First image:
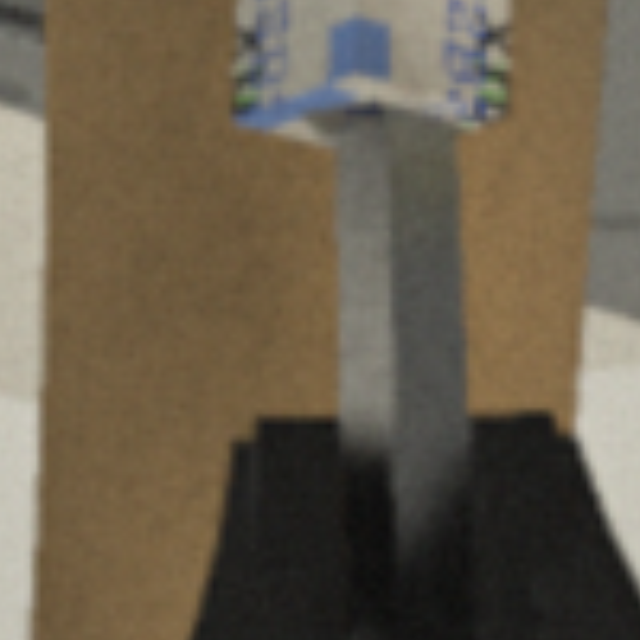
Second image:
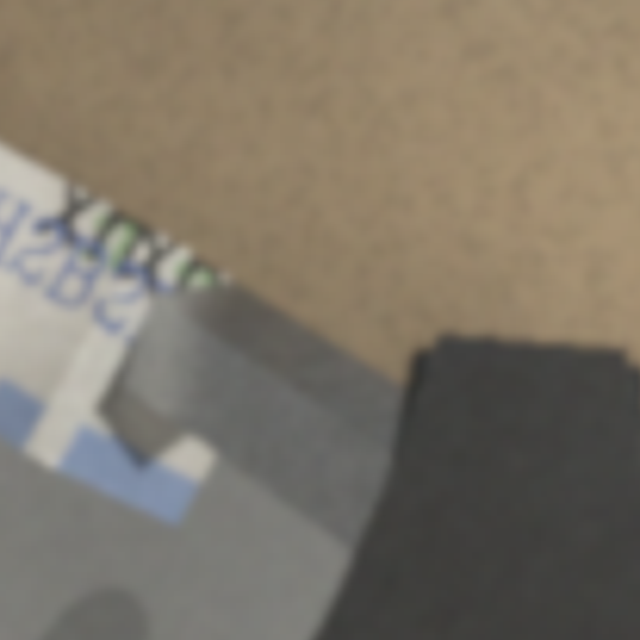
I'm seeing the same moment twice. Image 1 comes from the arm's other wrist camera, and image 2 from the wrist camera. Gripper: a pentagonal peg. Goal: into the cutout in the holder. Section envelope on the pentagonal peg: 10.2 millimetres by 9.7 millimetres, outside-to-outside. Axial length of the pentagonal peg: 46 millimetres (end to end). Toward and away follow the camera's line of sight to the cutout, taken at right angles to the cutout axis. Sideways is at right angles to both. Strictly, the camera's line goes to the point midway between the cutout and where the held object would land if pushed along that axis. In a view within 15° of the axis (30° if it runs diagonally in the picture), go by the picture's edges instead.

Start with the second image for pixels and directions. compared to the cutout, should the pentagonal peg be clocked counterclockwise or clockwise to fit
clockwise
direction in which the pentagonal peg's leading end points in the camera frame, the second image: [-0.66, -0.26, 0.70]
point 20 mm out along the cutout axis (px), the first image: (360, 353)
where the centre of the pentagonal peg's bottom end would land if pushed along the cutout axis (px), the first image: (400, 126)
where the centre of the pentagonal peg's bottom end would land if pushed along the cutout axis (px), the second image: (179, 343)
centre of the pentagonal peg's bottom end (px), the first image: (400, 136)

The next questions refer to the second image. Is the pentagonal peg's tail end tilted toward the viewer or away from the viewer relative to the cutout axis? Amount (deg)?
toward, 8°

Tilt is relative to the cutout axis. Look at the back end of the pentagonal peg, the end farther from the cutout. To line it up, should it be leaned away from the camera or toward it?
Away
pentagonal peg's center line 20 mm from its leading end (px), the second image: (374, 473)

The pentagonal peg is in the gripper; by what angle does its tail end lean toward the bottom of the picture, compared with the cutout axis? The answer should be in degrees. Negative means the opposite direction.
+3

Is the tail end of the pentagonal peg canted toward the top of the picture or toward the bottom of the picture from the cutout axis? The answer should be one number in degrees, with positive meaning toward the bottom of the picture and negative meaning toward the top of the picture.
+3
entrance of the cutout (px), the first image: (368, 122)
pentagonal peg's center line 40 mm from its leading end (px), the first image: (411, 595)
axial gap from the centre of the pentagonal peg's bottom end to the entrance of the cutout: 0.8 mm
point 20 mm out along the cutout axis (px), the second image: (385, 511)
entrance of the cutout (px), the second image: (167, 384)
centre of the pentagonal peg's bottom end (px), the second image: (188, 348)

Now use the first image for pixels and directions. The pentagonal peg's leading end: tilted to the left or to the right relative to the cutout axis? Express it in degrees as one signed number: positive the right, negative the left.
-3

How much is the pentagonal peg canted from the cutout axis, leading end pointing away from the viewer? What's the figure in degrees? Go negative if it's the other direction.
+8

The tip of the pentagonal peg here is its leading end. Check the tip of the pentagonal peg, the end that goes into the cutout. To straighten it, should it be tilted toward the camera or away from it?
Toward the camera
